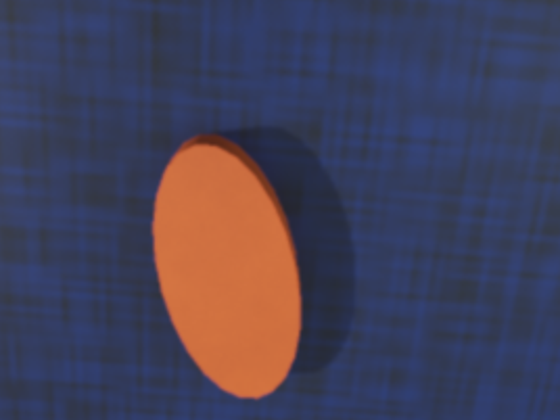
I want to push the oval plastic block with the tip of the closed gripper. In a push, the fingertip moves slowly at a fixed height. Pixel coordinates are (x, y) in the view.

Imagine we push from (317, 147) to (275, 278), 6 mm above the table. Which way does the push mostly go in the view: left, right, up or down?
down

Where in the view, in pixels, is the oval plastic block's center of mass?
(230, 271)

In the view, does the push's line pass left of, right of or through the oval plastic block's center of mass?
Right of it

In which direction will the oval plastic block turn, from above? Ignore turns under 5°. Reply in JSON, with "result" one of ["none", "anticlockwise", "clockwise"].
{"result": "clockwise"}
